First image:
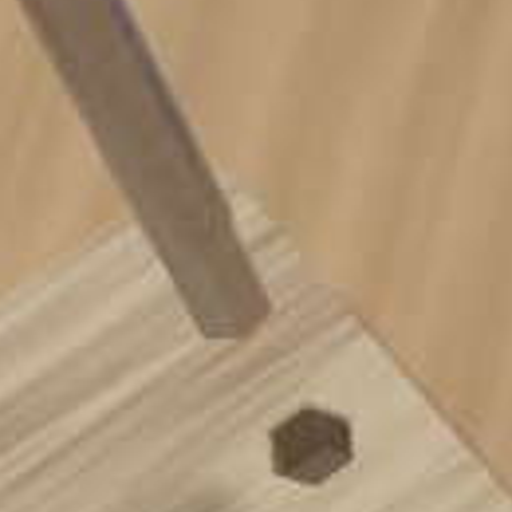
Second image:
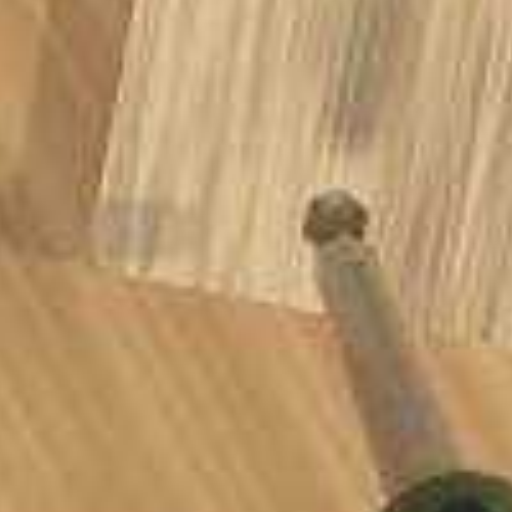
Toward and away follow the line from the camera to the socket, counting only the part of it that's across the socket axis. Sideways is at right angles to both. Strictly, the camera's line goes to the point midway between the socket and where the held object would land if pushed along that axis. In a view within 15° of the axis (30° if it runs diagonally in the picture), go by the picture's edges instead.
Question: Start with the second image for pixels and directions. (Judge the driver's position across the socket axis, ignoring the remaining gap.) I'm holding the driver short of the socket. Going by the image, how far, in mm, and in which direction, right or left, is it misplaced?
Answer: 3 mm, right
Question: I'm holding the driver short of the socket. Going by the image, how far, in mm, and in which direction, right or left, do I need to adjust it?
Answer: 3 mm, left
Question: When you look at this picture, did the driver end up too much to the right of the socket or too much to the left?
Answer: right
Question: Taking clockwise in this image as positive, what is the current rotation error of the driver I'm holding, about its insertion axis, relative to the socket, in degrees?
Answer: -11°
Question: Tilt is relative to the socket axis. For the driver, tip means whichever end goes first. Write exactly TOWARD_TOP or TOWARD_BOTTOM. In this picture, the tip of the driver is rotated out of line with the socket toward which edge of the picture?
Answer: TOWARD_TOP
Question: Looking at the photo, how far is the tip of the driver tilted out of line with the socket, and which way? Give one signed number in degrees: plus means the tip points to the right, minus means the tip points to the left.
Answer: -12°
